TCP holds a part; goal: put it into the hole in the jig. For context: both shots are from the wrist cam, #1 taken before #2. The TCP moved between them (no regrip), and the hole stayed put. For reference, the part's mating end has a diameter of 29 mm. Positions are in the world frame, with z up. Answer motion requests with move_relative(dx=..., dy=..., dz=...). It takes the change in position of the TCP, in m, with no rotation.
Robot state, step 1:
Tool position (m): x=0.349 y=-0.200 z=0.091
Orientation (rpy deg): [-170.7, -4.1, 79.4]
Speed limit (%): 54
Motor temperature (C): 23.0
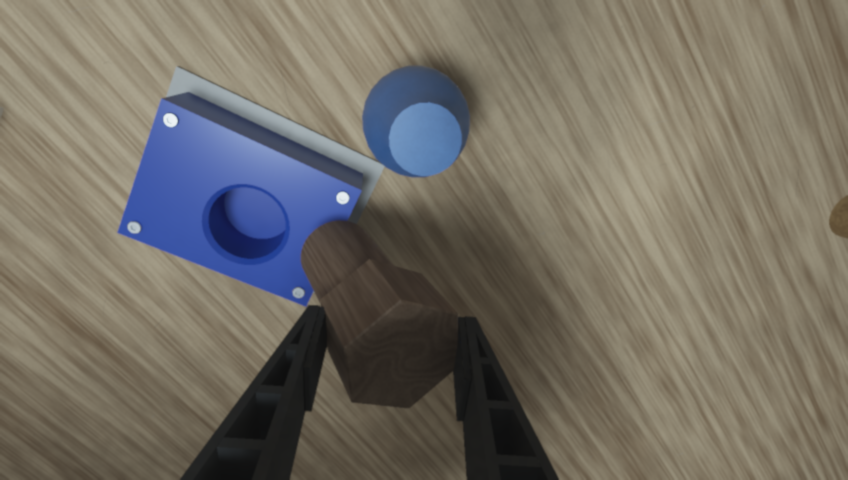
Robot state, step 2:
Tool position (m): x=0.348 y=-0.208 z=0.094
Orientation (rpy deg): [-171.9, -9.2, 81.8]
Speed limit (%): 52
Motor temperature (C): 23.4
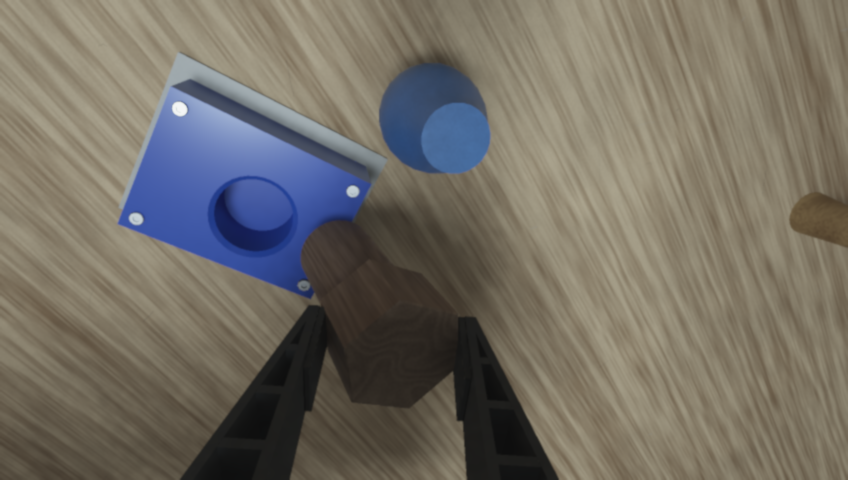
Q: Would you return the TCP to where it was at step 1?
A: move_relative(dx=0.001, dy=0.008, dz=-0.003)
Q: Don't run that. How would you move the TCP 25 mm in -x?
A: move_relative(dx=-0.025, dy=0.000, dz=0.000)
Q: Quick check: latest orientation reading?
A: [-171.9, -9.2, 81.8]
